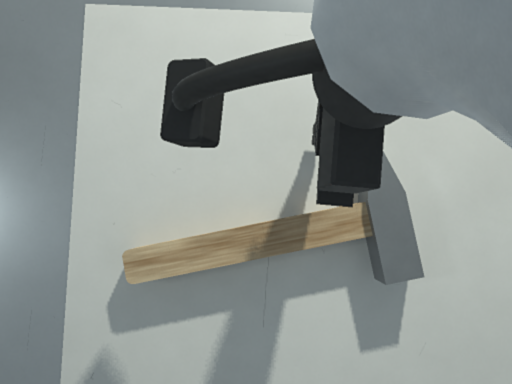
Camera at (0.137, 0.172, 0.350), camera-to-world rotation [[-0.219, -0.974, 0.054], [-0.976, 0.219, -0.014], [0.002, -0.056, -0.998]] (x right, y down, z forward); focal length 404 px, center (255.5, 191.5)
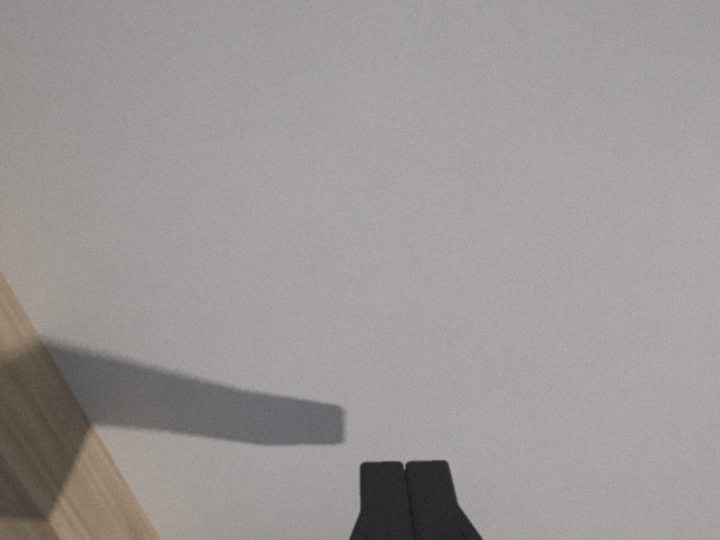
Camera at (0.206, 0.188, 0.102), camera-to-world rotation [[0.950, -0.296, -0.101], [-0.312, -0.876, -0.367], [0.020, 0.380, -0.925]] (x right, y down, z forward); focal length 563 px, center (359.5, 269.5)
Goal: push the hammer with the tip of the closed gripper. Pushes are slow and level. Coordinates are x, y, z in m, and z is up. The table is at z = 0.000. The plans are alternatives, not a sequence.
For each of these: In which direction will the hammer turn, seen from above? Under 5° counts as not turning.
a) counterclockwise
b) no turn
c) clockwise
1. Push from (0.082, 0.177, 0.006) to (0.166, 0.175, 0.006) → c
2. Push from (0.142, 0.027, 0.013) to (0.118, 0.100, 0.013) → a
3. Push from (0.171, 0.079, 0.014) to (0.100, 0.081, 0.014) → b
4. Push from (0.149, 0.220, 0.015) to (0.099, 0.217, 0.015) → a
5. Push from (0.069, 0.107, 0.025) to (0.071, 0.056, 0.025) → a
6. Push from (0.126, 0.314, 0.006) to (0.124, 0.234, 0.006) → b
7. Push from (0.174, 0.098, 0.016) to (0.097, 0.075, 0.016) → b
